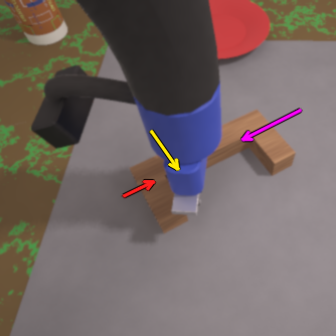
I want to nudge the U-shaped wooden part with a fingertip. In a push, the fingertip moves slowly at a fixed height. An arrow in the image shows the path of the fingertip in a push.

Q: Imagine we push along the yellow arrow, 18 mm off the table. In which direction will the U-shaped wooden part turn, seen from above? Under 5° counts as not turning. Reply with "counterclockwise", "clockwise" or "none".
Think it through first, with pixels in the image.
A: The push goes from (151, 131) to (177, 168).
In the image, it goes mostly down.
The center of mass is at (209, 160).
The push's line passes left of the center of mass.
Pushing down, left of the center of mass, turns it counterclockwise.
Answer: counterclockwise
